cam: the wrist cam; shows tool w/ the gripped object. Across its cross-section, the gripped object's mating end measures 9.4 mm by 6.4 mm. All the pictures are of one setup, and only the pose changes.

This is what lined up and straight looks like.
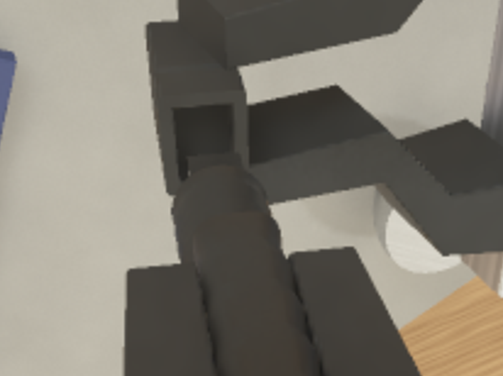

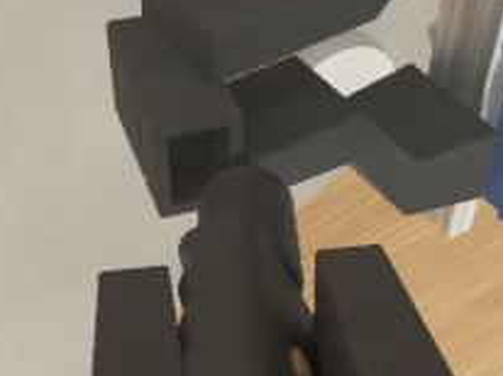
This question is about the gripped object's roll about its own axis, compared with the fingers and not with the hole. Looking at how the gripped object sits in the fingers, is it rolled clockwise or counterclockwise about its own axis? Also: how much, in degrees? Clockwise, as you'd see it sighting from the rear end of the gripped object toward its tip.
26° counterclockwise

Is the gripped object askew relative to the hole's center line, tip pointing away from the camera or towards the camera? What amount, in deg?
16° away

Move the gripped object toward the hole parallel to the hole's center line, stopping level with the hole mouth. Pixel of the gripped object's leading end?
[231, 162]

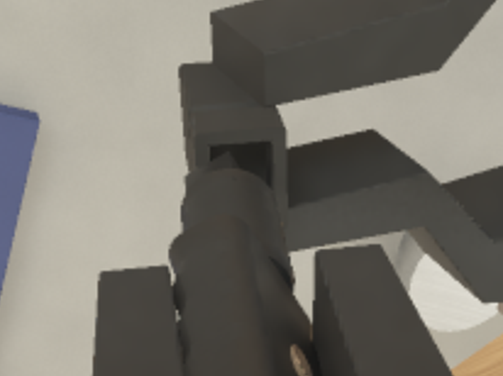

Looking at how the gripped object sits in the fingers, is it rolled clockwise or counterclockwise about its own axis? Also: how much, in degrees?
27° counterclockwise

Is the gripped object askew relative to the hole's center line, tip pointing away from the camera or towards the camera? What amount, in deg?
2° towards

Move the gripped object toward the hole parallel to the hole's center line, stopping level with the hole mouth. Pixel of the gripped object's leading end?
[224, 186]

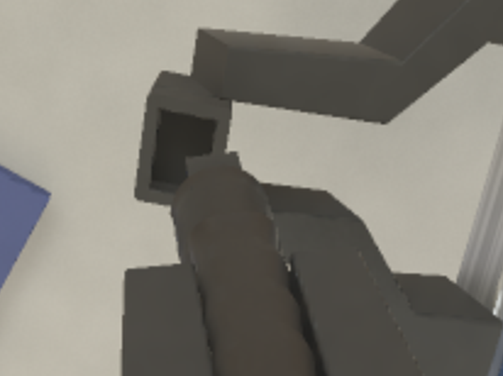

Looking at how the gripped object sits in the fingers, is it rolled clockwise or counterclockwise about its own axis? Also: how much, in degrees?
3° counterclockwise

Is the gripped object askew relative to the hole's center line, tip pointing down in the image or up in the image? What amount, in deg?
18° up

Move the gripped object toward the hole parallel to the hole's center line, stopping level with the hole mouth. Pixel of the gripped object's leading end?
[216, 164]

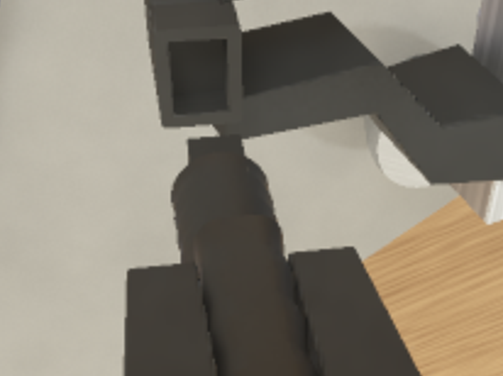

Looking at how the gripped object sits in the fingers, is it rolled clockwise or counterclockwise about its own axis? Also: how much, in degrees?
0°

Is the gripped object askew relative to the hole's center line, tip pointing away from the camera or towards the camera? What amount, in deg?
0°

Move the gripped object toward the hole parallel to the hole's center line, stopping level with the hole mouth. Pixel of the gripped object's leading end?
[196, 80]

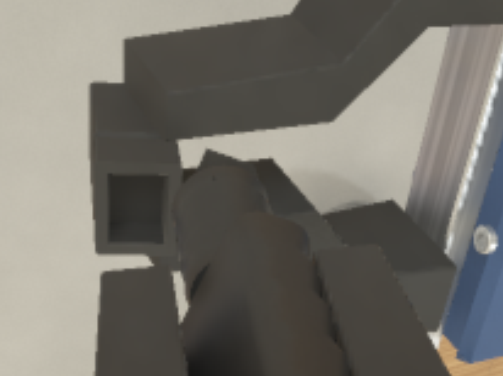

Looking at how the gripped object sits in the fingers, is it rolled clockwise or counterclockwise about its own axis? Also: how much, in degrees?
26° clockwise

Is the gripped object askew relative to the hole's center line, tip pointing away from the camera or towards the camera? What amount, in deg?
0°

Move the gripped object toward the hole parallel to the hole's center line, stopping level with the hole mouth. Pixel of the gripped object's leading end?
[207, 151]

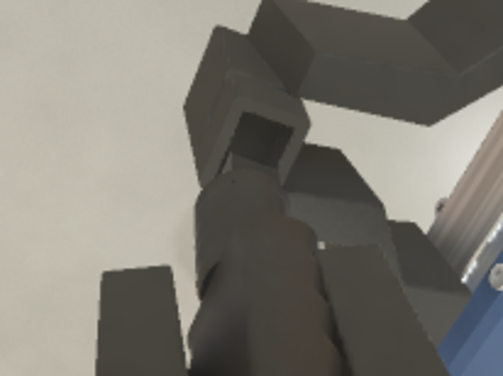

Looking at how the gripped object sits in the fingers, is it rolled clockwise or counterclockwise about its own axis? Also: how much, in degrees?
24° clockwise

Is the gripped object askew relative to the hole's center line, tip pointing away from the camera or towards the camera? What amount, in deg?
3° away

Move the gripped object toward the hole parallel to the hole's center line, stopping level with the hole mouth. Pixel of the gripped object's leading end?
[225, 137]

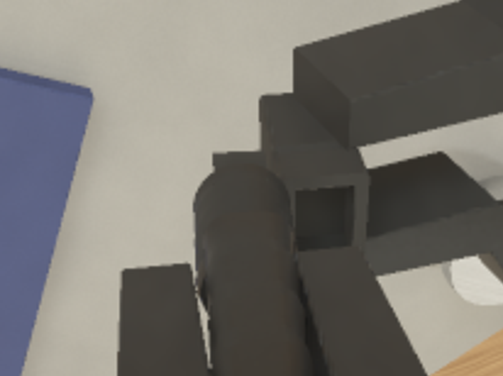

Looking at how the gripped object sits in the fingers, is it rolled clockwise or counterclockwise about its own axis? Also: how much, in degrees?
0°

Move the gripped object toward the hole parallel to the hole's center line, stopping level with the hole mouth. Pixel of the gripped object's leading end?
[239, 182]
